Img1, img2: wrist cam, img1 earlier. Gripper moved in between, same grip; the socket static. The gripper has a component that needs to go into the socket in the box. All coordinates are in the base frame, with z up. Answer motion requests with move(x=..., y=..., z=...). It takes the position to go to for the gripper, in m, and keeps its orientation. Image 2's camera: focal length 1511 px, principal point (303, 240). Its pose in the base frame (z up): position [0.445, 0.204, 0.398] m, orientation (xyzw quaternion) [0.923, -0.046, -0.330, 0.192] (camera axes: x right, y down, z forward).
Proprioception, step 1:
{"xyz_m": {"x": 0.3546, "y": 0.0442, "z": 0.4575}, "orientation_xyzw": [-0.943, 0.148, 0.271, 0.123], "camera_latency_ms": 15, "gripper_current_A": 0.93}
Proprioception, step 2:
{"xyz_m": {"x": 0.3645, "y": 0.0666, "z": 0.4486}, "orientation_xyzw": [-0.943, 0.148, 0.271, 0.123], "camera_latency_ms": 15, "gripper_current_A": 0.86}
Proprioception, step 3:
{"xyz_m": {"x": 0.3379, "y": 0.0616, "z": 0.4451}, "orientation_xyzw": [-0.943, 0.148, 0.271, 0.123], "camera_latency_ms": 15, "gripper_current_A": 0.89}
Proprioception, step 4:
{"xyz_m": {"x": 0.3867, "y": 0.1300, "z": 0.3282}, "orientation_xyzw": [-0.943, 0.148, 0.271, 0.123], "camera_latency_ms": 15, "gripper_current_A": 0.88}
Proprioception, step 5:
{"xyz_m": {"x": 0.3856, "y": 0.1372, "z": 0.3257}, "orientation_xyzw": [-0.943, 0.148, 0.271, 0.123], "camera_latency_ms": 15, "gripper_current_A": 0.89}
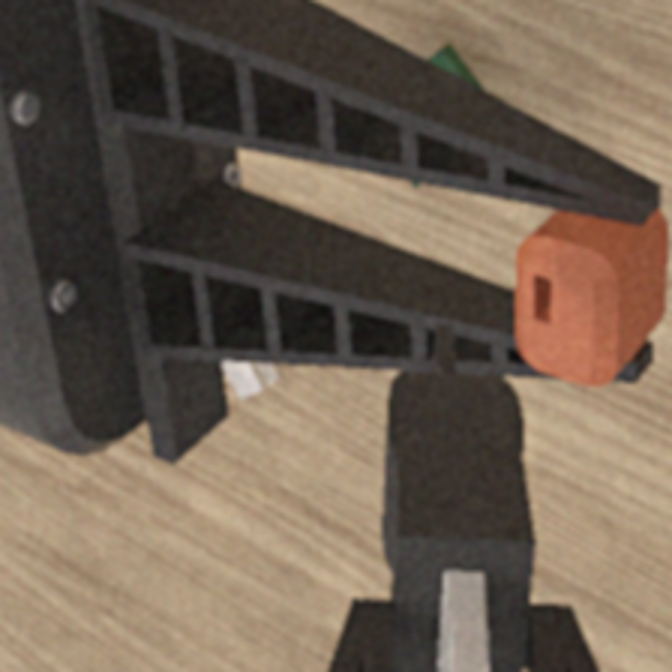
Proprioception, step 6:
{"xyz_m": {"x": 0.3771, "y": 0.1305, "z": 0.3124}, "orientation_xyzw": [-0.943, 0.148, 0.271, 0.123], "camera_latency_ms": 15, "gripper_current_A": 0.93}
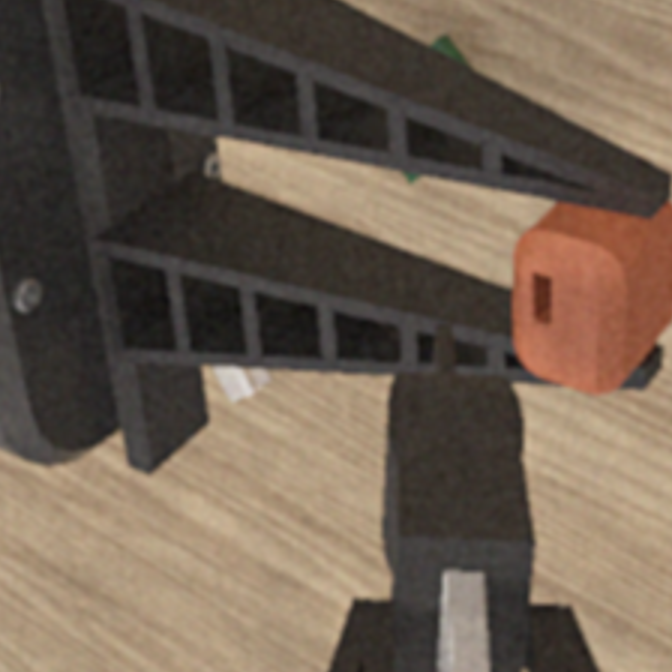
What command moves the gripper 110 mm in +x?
move(x=0.4871, y=0.1305, z=0.3124)

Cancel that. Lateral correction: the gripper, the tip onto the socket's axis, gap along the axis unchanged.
move(x=0.3801, y=0.1277, z=0.3122)
